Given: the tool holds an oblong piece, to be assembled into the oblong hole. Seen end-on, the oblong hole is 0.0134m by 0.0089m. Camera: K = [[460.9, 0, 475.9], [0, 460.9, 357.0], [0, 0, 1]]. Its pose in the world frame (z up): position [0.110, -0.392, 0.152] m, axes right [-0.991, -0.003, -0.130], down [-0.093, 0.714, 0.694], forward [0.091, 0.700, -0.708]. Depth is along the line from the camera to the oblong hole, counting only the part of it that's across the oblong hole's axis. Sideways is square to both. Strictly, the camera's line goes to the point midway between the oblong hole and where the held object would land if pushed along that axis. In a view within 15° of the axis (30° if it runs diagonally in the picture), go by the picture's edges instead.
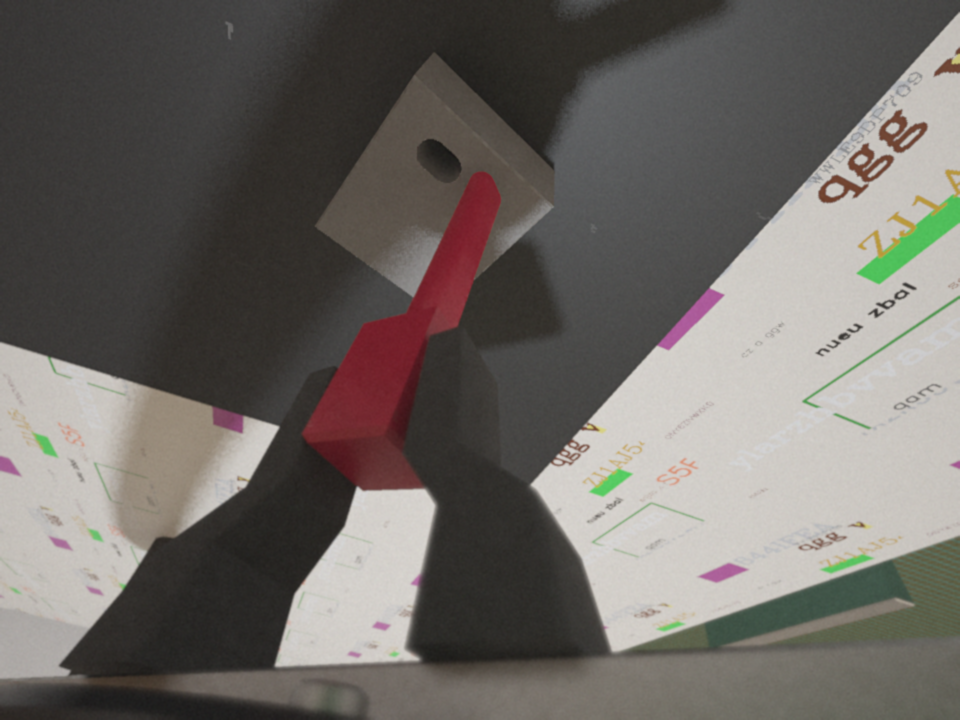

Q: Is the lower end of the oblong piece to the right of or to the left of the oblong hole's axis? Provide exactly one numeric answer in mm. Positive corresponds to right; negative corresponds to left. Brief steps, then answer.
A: Tip at (485, 191), oblong hole at (439, 161)
Gap along the axis ≈ 1.9 mm
Pushed straight in, it lands at (486, 188)
Its miss has a component of 53.5 px right
Scale that way ≈ 3.63 px/mm
Offset = 53.5 / 3.63 = 14.7 mm
Answer: 14.7

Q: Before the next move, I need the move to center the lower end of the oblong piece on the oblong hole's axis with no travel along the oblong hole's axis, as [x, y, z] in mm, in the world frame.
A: [13.2, -6.8, 0.0]

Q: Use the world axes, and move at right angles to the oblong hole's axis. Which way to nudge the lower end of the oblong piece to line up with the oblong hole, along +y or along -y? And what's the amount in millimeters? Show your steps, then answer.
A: Move right ≈ -14.8 mm, along [-0.94, 0.35, 0.00]
Move to the far side ≈ -1.7 mm, along [0.35, 0.94, 0.00]
y: -14.8 × 0.35 + -1.7 × 0.94 = -6.8 mm
Answer: -y, 6.8 mm

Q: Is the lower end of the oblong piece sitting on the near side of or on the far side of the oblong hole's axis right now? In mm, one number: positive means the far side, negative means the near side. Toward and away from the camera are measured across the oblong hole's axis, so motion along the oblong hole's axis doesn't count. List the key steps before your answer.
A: Tip at (485, 191), oblong hole at (439, 161)
Gap along the axis ≈ 1.9 mm
Pushed straight in, it lands at (486, 188)
Its miss has a component of 5.8 px to the far side
Scale that way ≈ 3.45 px/mm
Offset = 5.8 / 3.45 = 1.7 mm
Answer: 1.7

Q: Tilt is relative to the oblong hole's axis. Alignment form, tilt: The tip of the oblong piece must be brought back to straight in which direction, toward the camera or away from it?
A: The tip must be brought back 4° away from the camera.

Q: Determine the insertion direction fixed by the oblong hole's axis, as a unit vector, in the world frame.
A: [0.00, 0.00, -1.00]

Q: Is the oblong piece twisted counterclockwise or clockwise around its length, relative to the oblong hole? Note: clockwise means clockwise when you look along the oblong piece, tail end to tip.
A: clockwise

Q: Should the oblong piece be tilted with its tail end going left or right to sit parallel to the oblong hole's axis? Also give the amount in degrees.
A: right, 3 degrees

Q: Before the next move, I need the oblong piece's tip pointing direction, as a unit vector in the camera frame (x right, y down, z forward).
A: [0.21, -0.72, 0.66]

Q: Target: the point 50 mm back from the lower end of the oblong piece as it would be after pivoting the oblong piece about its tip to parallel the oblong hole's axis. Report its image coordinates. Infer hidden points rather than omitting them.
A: (456, 298)
